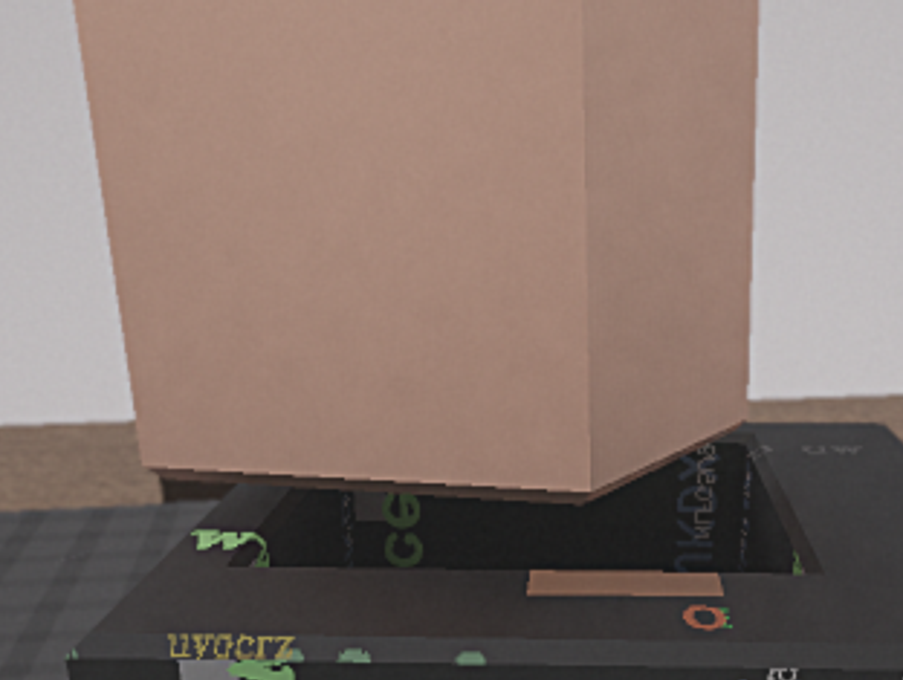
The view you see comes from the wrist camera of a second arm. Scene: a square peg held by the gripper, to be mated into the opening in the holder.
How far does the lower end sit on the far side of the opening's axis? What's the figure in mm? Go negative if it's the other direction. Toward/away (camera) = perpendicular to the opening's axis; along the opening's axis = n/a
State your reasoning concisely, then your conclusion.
Lower end at [472, 453], opening at [537, 487]
Gap along the axis ≈ 2.9 mm
Pushed straight in, it lands at [473, 483]
Its miss has a component of 4.2 px further from the camera
Scale that way ≈ 2.9 px/mm
Offset = 4.2 / 2.9 = 1.4 mm
Answer: +1.4
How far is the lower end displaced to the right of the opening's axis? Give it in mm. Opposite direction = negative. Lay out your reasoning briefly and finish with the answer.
Lower end at [472, 453], opening at [537, 487]
Gap along the axis ≈ 2.9 mm
Pushed straight in, it lands at [473, 483]
Its miss has a component of 64.3 px to the left
Scale that way ≈ 10.57 px/mm
Offset = 64.3 / 10.57 = 6.1 mm
Answer: -6.1
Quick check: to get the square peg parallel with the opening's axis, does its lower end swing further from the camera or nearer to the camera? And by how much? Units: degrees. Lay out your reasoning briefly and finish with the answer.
If it were straight, the square peg would be seen about 76° from end-on
It's seen about 81° from end-on
Its back end leans 81 - 76 = 5° further from the camera, so its lower end points nearer to the camera
Answer: 5° further
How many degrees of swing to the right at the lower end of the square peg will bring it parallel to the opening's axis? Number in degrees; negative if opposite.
-1
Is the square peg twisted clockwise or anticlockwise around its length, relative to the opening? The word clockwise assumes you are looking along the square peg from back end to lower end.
Clockwise
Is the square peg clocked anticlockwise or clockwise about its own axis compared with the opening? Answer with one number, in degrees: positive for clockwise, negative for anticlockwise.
+22
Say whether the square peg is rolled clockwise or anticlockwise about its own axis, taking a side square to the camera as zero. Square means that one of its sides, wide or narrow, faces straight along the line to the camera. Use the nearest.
Clockwise
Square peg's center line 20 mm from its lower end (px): [460, 224]
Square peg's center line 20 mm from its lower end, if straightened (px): [465, 225]
